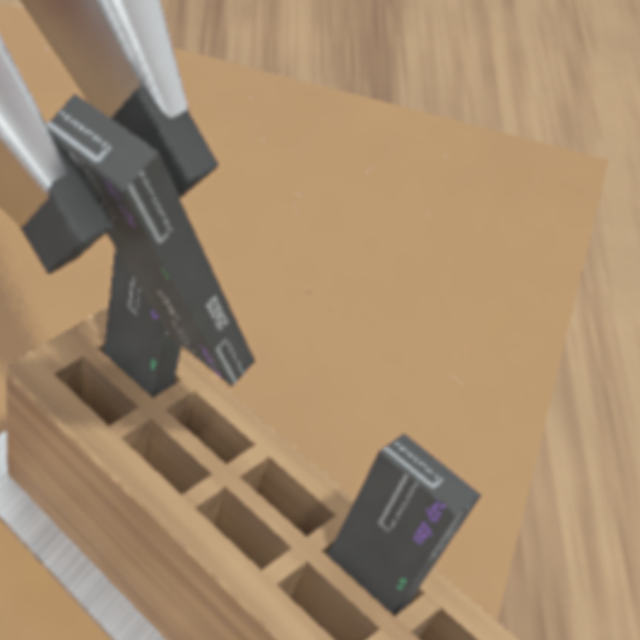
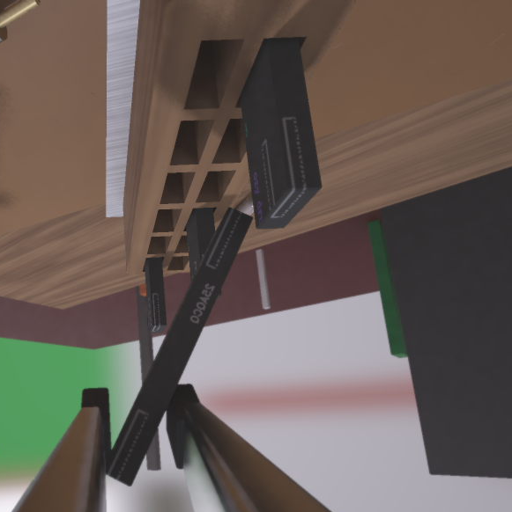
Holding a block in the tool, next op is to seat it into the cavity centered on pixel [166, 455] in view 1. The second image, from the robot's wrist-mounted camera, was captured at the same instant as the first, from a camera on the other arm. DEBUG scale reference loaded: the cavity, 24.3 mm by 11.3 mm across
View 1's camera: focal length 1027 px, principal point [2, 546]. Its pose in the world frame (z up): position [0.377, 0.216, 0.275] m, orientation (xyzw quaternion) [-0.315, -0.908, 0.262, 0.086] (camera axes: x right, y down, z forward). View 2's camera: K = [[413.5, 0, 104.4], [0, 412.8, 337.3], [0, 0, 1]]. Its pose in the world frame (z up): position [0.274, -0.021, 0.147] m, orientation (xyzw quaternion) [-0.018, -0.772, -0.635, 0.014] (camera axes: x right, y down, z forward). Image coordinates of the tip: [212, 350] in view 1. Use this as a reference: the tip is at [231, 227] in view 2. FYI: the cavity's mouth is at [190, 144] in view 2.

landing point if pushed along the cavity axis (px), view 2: [222, 141]
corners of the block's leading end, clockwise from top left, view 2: [230, 207], [252, 216], [232, 245], [213, 236]
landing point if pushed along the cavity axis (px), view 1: [193, 433]
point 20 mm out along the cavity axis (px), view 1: [176, 408]
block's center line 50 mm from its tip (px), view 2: [170, 358]

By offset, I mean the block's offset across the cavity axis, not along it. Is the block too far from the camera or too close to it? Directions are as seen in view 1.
Too far from the camera, by 9.4 mm.

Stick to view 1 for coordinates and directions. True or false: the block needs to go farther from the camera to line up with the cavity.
False

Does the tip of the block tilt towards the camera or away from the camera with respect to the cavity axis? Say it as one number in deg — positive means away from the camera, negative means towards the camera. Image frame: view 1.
23

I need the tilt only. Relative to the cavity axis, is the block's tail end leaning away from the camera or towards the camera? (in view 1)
towards

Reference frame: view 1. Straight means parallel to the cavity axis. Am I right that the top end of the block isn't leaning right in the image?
Yes

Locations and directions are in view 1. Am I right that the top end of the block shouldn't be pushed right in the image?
No
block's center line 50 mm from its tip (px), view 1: [159, 252]
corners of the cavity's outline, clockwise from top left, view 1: [120, 437], [151, 418], [212, 474], [181, 495]
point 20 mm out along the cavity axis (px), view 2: [195, 195]

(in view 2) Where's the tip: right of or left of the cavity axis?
right

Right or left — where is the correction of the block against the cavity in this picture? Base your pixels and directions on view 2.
Left
